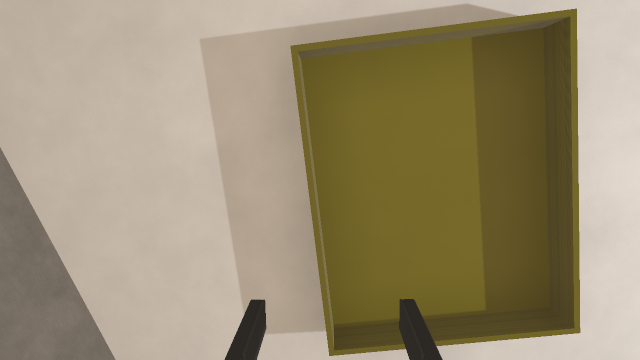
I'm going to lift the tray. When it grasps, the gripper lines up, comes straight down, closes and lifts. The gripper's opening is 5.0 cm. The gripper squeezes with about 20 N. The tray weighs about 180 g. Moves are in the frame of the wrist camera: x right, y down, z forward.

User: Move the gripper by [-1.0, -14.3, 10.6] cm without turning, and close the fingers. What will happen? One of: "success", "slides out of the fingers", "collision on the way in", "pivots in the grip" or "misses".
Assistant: collision on the way in
